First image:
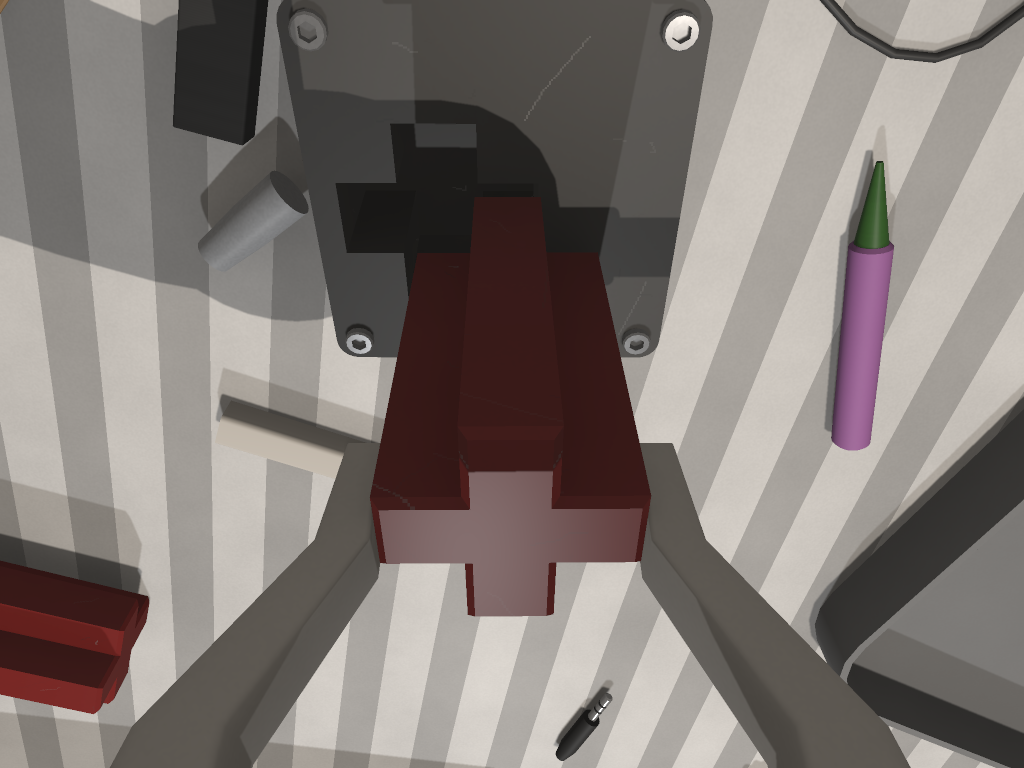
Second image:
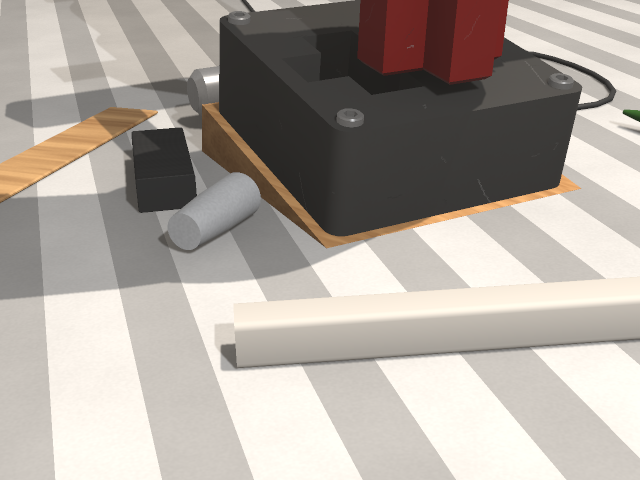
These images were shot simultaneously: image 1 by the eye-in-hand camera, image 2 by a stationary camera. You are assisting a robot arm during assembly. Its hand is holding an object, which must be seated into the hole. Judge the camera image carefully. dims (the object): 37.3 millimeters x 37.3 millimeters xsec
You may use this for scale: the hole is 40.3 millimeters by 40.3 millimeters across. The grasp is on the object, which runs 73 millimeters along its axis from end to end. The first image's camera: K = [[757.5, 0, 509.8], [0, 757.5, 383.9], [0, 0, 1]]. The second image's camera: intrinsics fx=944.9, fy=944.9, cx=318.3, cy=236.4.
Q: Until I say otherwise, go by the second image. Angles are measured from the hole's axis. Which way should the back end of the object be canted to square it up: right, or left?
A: It should be canted right.

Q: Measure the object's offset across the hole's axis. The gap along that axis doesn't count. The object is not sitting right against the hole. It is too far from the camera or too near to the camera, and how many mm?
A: Too near to the camera, by 3 mm.

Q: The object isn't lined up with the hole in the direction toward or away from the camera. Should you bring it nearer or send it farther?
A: Farther

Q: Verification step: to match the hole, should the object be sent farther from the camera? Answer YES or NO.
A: YES

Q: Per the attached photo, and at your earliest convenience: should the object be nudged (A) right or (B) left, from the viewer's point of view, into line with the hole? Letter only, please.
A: B

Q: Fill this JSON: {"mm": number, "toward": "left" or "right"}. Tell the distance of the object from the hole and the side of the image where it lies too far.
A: {"mm": 18, "toward": "right"}

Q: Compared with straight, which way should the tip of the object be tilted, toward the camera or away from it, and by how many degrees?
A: Away from the camera, 4°
